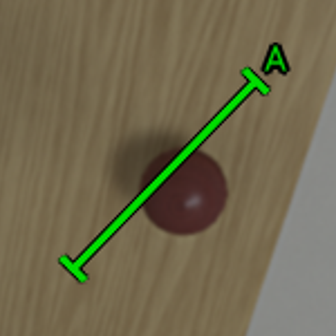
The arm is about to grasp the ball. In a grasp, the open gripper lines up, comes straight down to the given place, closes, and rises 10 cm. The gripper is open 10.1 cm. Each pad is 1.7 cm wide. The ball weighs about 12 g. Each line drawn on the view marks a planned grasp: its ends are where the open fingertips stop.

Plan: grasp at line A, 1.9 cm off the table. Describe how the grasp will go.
It's held firmly, and lifts cleanly.
